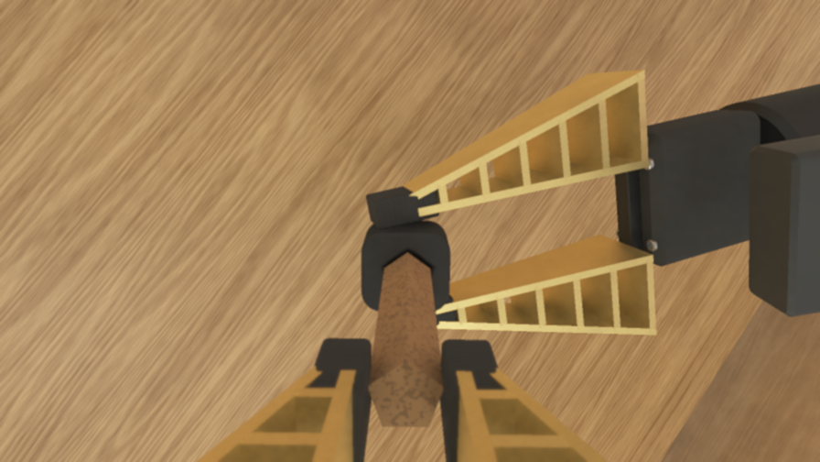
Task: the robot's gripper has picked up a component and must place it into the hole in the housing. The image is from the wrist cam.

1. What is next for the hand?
It's lined up and straight, so guide it straight in.
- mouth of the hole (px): [408, 274]
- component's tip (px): [407, 275]
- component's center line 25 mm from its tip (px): [406, 301]
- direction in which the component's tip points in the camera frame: [0.00, -0.24, 0.97]
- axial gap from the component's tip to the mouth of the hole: 0.1 mm
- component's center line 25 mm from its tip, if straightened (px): [406, 301]
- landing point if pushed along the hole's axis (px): [407, 275]
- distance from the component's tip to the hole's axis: 0.4 mm
